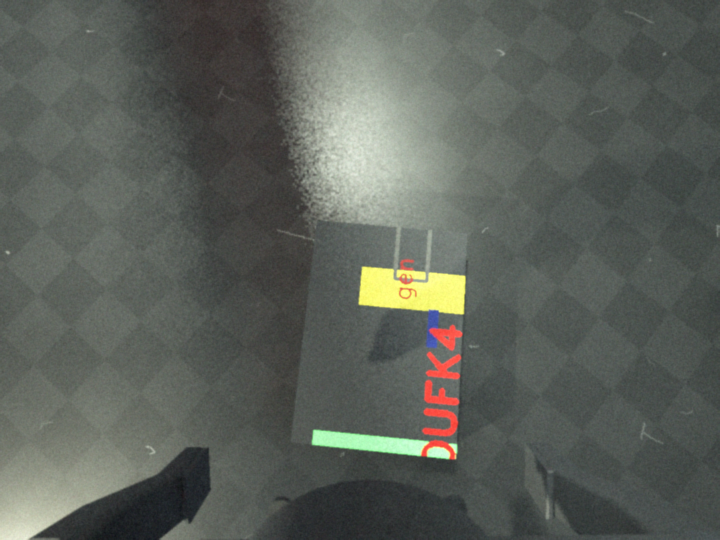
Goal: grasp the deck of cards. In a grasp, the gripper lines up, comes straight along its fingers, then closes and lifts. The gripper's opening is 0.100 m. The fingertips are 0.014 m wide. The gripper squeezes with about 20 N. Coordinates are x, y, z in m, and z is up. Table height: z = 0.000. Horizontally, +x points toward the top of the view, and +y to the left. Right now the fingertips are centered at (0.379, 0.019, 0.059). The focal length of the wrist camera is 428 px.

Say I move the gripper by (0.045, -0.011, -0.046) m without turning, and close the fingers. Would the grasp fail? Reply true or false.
false

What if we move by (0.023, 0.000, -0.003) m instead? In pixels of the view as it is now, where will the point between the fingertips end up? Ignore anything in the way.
(366, 391)
